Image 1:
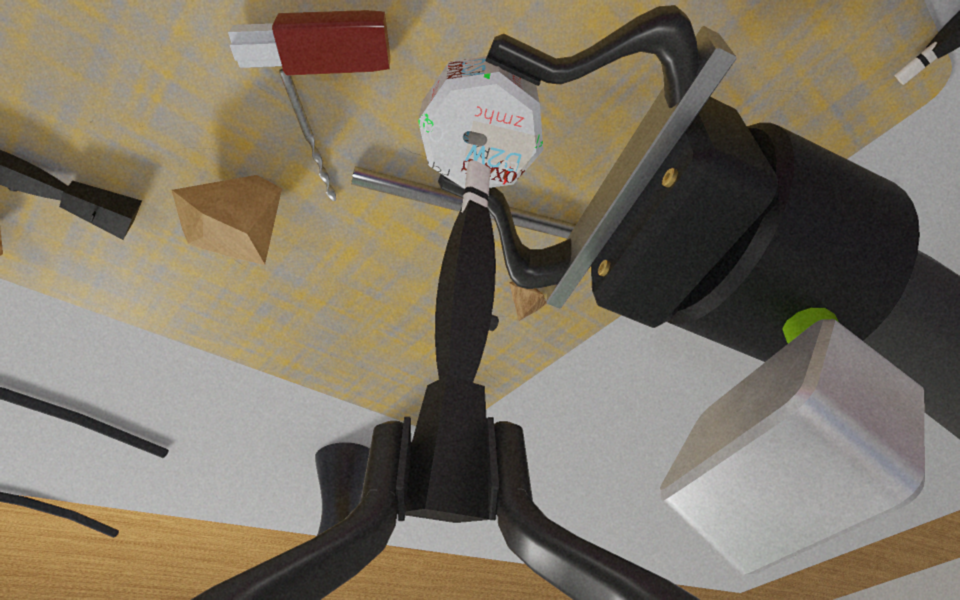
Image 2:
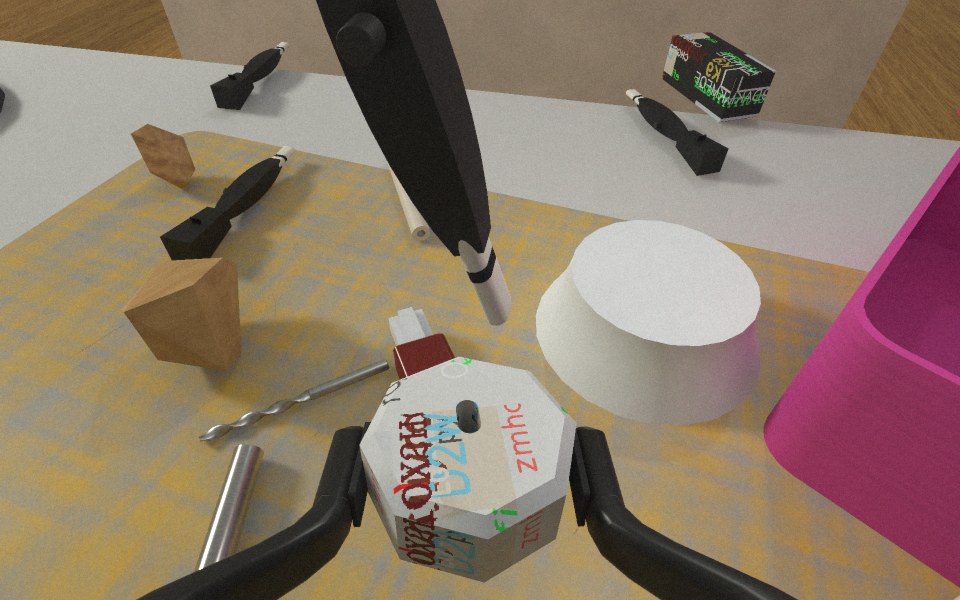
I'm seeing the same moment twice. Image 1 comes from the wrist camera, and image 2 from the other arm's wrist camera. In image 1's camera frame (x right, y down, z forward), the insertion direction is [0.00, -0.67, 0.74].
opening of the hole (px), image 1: [475, 138]
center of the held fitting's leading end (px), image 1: [479, 167]
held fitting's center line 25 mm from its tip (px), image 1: [470, 250]
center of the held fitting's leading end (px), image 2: [500, 310]
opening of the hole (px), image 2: [468, 416]
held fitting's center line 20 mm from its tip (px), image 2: [454, 195]
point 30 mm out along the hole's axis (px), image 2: [472, 274]
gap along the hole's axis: 23.6 mm
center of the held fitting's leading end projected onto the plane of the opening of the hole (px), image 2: [492, 415]
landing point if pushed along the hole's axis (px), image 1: [479, 125]

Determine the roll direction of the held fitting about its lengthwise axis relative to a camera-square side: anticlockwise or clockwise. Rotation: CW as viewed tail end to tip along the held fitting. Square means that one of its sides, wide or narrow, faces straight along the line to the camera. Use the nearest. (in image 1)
clockwise

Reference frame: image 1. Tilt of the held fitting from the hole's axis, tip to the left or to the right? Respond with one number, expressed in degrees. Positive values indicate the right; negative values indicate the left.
4

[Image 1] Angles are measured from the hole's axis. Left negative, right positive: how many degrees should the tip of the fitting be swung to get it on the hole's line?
-4°

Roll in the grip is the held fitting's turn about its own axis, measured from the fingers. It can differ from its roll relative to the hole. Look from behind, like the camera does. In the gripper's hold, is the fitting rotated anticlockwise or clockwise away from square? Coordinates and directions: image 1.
It's rotated clockwise by 30 degrees.

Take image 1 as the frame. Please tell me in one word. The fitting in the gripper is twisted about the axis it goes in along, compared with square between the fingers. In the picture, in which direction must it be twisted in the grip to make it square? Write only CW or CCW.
CCW

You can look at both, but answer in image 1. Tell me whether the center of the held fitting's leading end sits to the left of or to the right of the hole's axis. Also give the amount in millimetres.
right, 1.3 mm

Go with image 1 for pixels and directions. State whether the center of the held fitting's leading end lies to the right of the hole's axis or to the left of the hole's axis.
right

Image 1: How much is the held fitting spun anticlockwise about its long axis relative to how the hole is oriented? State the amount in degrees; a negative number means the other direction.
-20

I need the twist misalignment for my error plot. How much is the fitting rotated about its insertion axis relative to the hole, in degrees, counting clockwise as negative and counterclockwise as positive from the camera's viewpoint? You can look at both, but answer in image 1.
-20°

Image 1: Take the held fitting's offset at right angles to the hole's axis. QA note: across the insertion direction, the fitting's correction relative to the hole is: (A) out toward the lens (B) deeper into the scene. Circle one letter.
B

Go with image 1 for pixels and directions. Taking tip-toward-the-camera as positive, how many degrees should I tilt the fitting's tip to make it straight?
-19 degrees

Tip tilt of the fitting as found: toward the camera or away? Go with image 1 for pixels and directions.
As found, the tip is tilted 19° toward the camera.

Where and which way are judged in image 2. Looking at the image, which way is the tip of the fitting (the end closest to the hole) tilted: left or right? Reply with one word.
right
